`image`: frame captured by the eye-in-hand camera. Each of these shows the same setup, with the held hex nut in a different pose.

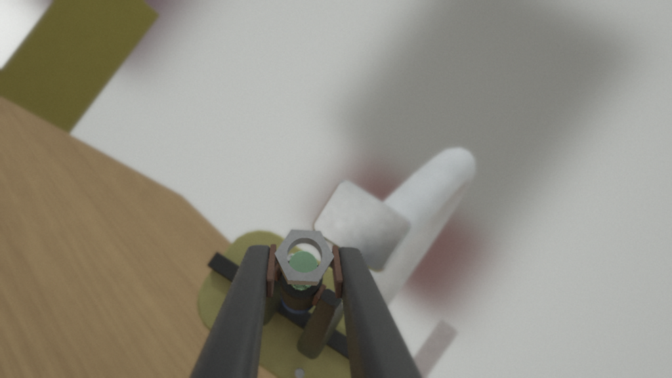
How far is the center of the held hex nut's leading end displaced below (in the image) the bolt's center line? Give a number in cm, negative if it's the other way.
0.00

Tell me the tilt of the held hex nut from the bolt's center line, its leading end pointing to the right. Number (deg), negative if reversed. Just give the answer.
0.0

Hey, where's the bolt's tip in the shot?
(303, 264)

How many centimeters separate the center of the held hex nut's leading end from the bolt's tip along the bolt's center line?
Unclear from nearly end-on: roughly 0.20 to 1.80 cm. A look from the side would settle it.

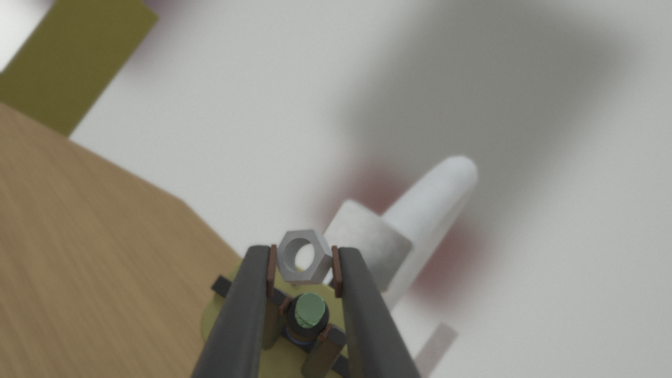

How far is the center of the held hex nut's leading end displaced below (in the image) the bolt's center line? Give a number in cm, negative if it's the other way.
-1.11

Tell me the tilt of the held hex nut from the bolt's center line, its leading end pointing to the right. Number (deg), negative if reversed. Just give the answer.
28.0

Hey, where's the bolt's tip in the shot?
(310, 307)

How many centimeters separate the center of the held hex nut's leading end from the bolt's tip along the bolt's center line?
Unclear from nearly end-on: roughly 0.40 to 2.00 cm. A look from the side would settle it.

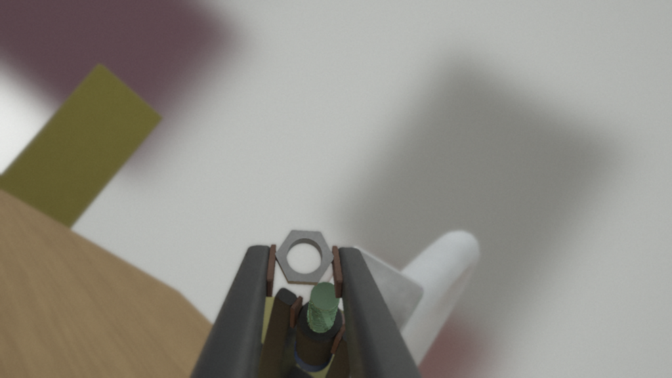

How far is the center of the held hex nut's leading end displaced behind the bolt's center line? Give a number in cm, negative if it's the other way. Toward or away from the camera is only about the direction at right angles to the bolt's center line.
0.82

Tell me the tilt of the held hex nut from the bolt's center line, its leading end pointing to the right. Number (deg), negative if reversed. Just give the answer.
-2.2

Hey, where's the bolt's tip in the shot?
(325, 295)

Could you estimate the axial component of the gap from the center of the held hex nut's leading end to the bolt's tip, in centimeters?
0.15 cm
